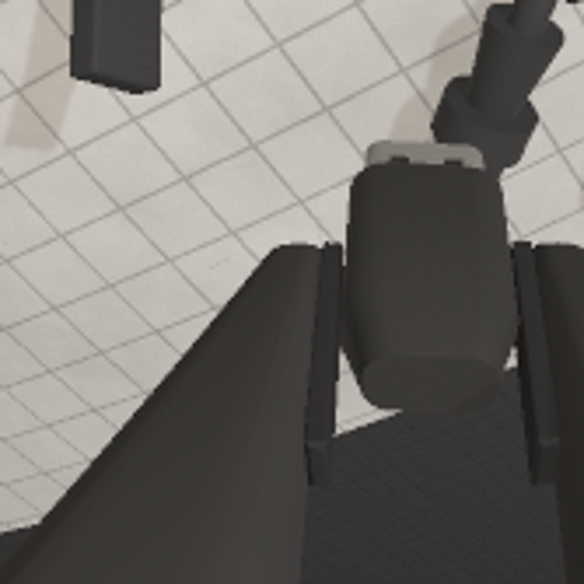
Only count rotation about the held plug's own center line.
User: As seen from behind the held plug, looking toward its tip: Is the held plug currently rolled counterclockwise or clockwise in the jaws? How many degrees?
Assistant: 5° clockwise

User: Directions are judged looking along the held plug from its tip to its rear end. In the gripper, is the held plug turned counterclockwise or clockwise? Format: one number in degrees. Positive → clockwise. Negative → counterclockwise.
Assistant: -5

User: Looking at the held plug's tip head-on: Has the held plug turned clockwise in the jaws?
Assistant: no
